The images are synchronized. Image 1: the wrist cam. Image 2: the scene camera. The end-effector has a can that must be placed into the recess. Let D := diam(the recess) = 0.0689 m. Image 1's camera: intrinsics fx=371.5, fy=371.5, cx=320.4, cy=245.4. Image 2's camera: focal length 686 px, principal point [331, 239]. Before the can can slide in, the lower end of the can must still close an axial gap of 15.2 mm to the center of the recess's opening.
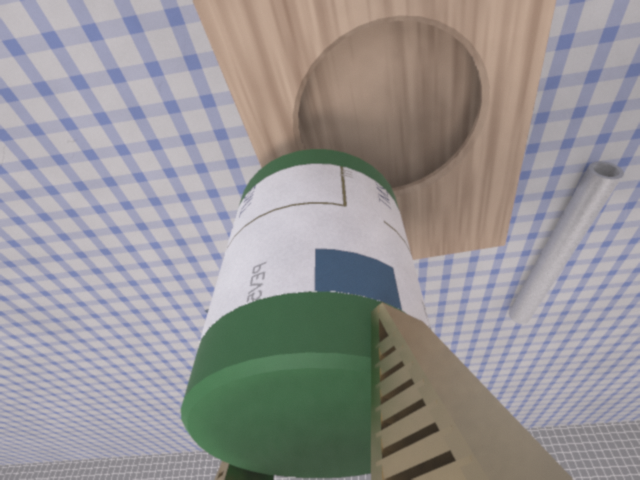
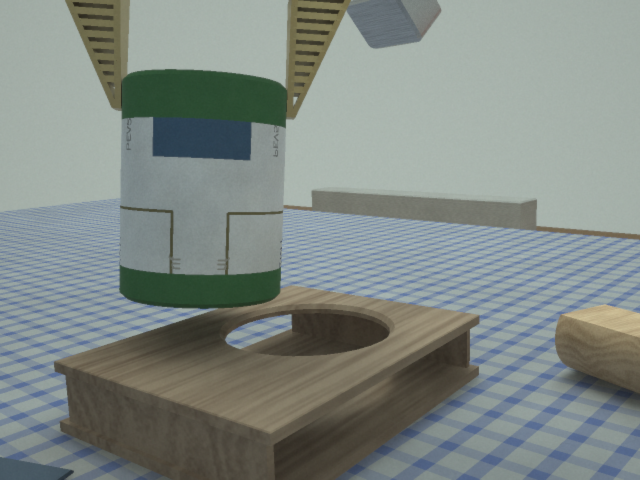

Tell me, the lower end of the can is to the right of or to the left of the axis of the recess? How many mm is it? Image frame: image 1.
Left, 32.4 mm

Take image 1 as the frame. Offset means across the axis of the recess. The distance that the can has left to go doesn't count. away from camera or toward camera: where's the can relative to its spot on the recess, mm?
away from camera, 28.7 mm

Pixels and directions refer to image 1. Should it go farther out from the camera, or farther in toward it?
Farther in toward the camera, 28.7 mm.

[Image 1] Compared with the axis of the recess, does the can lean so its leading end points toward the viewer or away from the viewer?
Away

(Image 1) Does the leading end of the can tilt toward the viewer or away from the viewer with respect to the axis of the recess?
Away
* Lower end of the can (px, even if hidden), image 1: [318, 218]
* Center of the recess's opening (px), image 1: [389, 124]
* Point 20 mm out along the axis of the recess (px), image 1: [397, 154]
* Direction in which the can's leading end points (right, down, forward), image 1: [0.00, -0.66, 0.75]
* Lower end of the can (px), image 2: [201, 294]
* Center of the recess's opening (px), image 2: [307, 326]
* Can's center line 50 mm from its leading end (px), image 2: [204, 173]
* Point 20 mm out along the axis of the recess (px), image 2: [305, 280]
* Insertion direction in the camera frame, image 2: [0.03, 0.98, 0.17]
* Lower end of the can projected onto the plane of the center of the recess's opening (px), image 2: [203, 330]
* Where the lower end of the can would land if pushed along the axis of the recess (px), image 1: [317, 195]

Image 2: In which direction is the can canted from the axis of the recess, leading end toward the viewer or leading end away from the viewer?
Toward
